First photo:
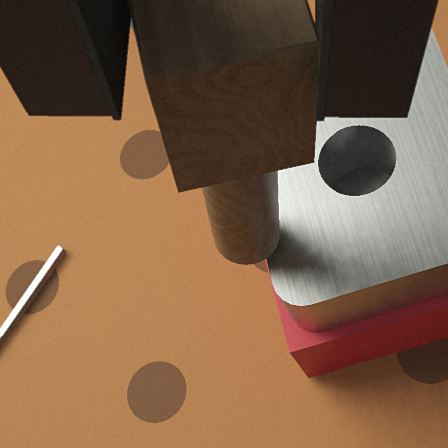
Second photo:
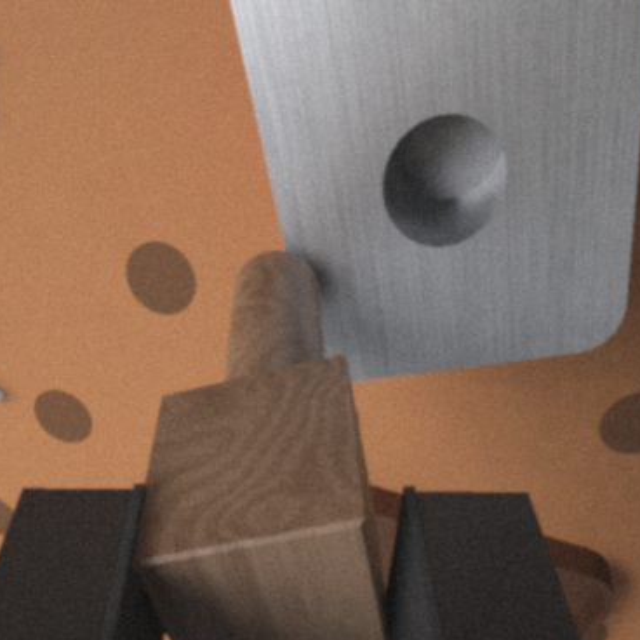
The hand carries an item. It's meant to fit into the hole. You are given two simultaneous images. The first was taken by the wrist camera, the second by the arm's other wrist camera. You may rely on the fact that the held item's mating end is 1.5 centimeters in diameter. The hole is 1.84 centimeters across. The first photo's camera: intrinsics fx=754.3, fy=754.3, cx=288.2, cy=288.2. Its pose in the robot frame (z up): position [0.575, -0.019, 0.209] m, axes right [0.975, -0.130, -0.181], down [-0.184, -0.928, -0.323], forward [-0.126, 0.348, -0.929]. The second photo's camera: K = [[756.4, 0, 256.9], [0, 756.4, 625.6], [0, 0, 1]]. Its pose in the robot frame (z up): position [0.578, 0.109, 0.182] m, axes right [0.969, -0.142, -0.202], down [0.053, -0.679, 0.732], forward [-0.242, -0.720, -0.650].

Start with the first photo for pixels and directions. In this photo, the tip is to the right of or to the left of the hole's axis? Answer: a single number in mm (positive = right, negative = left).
-29.7
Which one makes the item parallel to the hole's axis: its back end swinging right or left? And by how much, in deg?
10° left
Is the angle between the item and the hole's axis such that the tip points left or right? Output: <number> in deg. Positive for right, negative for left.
-10
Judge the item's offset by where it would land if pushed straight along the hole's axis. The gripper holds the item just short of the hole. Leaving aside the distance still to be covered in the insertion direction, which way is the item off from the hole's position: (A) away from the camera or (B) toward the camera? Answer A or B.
B
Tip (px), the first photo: [246, 234]
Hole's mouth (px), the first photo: [356, 160]
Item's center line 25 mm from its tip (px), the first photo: [239, 181]
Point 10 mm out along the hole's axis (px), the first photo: [352, 138]
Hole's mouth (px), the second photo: [443, 184]
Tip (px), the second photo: [275, 295]
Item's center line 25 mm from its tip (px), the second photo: [275, 368]
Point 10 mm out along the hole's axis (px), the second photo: [440, 208]
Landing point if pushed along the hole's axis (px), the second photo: [279, 288]
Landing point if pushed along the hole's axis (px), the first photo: [249, 239]
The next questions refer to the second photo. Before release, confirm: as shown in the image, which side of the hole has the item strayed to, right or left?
Left
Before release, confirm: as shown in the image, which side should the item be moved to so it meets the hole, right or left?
Right
